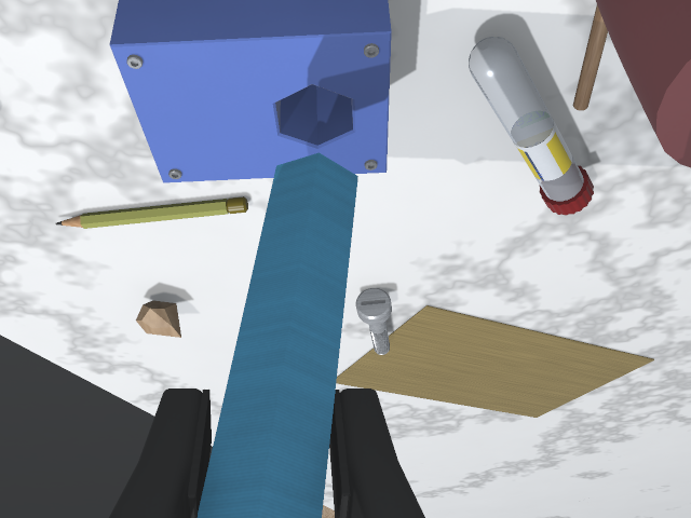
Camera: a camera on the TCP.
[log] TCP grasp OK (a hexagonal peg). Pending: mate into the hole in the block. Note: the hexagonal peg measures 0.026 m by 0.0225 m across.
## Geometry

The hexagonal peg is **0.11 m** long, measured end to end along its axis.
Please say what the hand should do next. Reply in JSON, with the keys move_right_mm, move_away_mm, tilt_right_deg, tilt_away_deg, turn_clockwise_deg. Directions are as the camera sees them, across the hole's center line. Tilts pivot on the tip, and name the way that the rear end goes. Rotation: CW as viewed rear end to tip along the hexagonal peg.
{"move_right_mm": 0.2, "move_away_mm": 4.7, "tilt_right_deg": 7, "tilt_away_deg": 10, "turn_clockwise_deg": -7}
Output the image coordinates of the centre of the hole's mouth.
(315, 118)
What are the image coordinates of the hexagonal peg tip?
(315, 188)
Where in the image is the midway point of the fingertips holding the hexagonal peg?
(271, 414)
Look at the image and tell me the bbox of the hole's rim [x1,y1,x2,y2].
[275, 87, 353, 145]
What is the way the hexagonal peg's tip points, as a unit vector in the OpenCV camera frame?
[0.08, -0.74, 0.67]
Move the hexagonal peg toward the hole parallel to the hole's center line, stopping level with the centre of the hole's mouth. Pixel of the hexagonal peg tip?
(314, 107)
